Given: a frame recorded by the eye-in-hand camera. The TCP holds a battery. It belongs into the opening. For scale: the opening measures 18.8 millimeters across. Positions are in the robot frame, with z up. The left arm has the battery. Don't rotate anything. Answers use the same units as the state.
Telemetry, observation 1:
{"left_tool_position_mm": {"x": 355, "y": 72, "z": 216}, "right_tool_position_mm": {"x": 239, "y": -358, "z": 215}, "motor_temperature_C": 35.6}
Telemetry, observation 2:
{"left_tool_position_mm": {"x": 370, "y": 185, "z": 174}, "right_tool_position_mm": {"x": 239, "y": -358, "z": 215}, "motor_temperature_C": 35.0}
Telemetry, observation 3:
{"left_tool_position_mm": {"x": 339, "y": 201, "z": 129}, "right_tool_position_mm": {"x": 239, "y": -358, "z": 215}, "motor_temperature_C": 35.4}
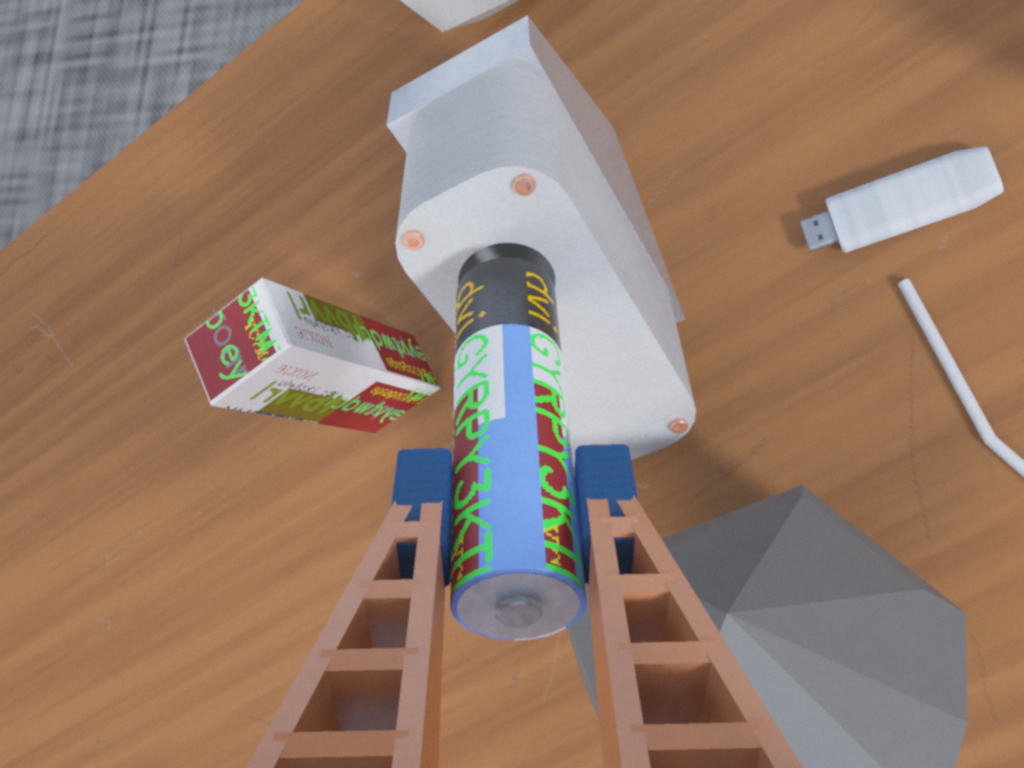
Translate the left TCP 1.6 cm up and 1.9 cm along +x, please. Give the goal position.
{"x": 358, "y": 201, "z": 145}
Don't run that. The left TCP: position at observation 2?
{"x": 370, "y": 185, "z": 174}
